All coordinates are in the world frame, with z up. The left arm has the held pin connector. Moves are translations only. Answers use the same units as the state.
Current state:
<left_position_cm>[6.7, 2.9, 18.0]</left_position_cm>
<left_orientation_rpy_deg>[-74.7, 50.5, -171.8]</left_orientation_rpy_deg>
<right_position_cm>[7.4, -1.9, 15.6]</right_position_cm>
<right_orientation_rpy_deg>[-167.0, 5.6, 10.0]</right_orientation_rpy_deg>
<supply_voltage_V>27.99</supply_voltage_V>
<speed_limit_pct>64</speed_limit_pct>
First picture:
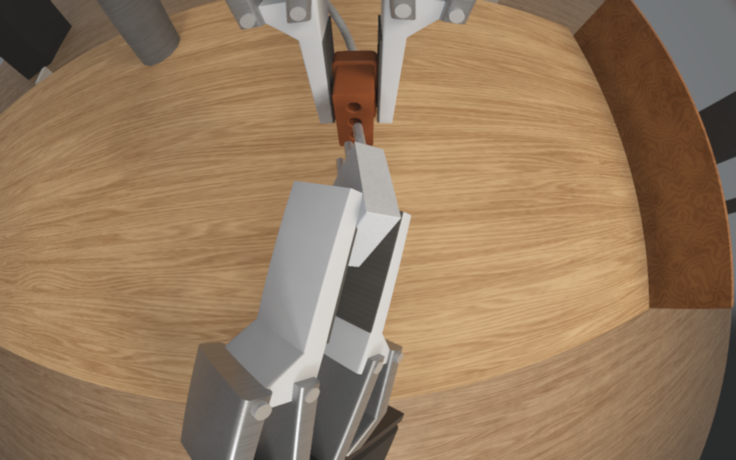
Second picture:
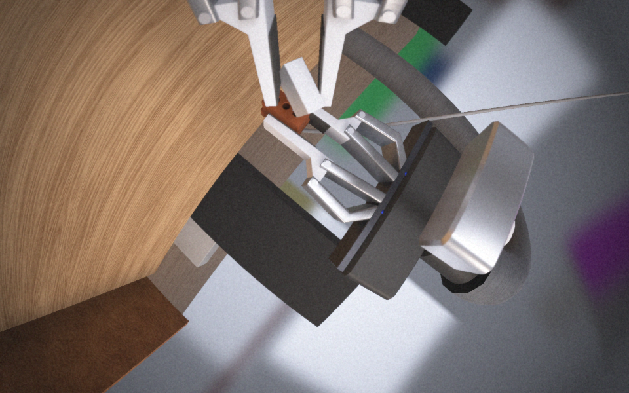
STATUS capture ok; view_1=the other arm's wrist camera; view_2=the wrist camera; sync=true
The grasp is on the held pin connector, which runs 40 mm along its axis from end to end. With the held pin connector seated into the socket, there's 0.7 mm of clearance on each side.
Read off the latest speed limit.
64%
